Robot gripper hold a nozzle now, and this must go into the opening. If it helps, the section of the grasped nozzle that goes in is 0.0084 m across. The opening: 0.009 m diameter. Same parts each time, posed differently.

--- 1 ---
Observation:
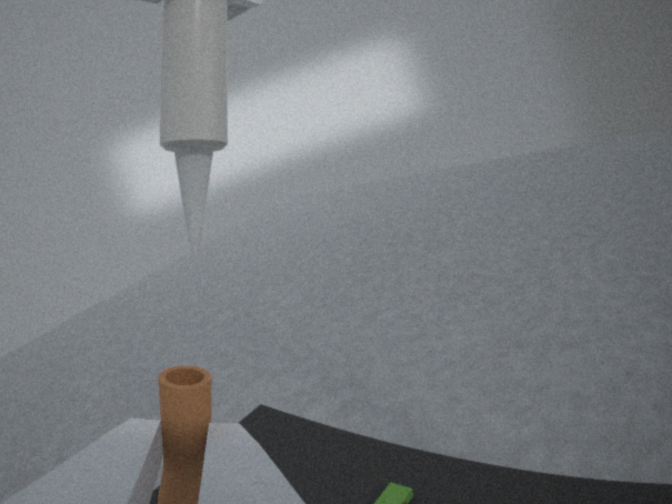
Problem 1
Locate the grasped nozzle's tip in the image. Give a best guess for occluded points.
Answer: [195, 253]
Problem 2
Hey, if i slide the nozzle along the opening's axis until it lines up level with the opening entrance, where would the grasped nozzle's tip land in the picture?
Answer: [195, 382]
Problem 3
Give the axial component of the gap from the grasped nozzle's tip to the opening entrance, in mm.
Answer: 29.8

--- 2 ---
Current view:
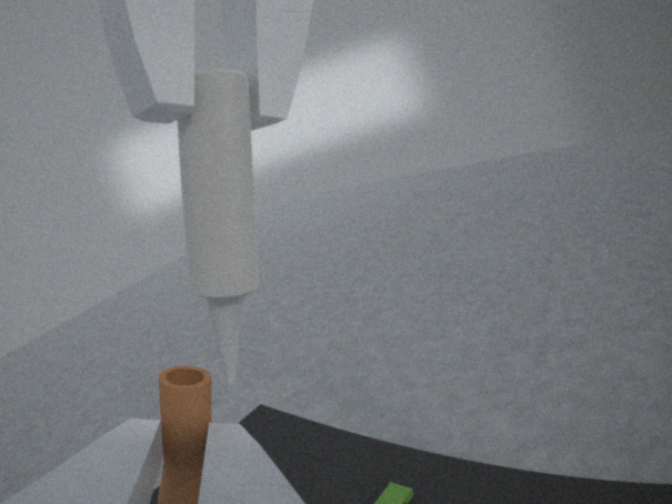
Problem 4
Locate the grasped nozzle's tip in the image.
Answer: [230, 382]
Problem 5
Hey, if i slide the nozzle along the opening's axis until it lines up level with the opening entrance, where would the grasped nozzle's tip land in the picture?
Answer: [230, 387]
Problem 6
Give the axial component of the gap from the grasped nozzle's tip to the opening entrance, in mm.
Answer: 1.2

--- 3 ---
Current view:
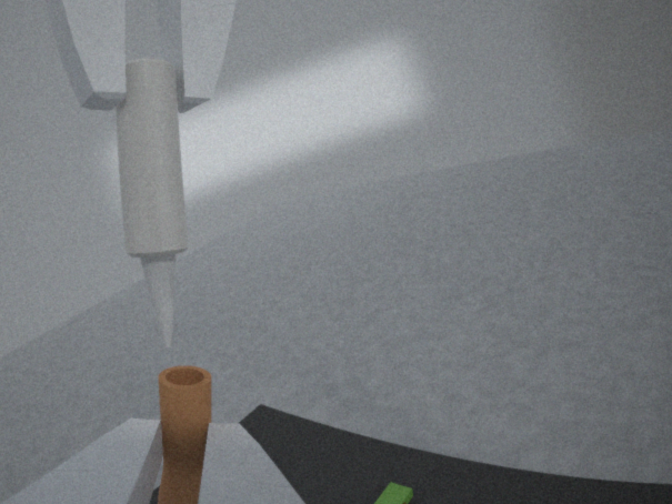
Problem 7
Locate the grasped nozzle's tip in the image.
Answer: [168, 346]
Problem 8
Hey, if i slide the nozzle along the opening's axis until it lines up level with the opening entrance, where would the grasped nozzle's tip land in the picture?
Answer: [169, 373]
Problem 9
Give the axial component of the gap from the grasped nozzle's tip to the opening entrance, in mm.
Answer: 6.9

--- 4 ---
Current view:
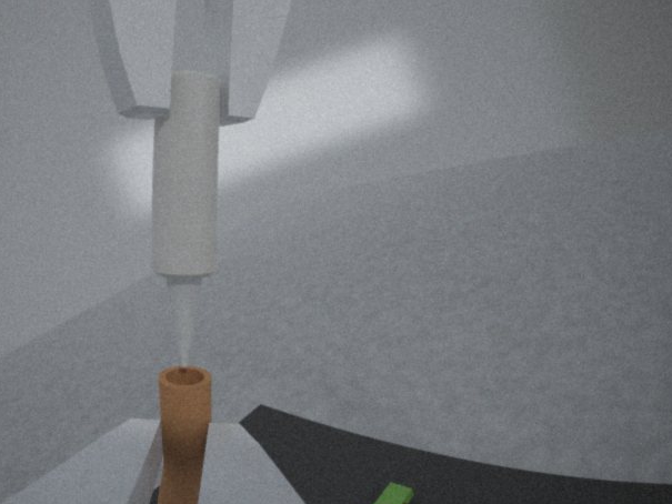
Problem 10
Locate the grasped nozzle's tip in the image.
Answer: [184, 365]
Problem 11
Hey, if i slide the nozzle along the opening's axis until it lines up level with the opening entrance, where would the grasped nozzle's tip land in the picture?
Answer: [184, 376]
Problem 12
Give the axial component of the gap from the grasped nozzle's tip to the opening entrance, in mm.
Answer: 2.9

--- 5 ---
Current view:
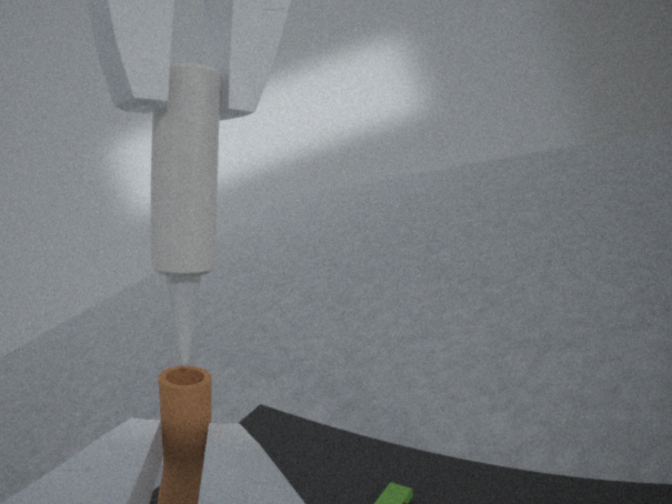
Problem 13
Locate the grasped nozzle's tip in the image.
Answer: [184, 361]
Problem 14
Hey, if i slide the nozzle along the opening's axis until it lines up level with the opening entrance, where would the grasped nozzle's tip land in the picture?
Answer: [184, 376]
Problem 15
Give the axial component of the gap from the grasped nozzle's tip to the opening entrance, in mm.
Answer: 3.8

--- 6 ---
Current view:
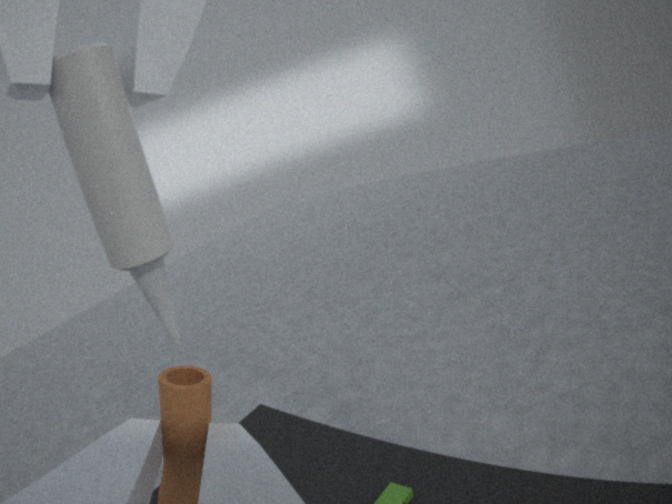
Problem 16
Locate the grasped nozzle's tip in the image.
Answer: [177, 342]
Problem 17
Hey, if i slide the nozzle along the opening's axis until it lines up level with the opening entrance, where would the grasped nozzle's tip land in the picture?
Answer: [178, 376]
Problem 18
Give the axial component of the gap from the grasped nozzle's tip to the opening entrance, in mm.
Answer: 8.8

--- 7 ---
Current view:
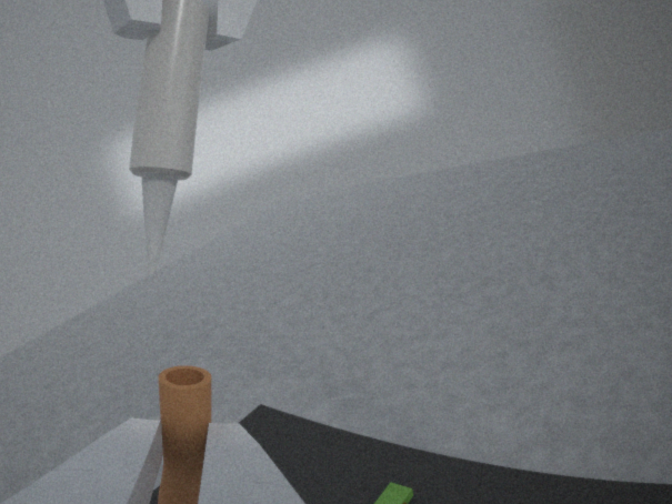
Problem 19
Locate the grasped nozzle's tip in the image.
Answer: [152, 273]
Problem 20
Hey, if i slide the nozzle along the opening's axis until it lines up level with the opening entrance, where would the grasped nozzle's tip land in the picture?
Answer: [155, 372]
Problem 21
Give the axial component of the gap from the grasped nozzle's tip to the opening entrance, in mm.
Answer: 24.2

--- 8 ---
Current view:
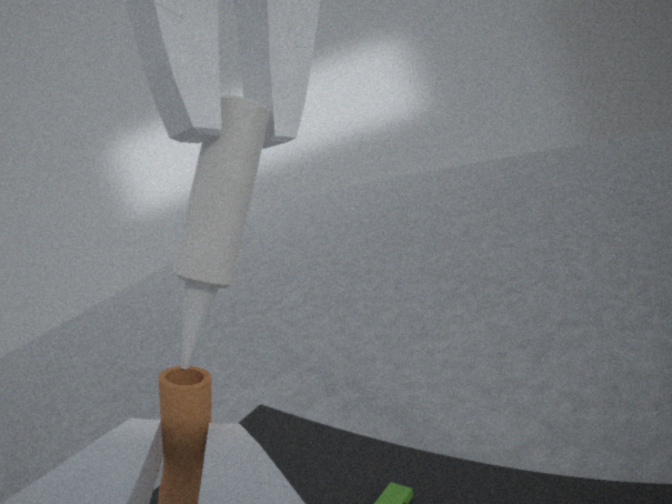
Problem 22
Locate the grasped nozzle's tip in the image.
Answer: [184, 367]
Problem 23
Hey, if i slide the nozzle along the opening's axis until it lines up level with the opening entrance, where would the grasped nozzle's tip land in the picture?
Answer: [184, 369]
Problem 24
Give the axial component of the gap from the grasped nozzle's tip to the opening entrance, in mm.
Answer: 0.3
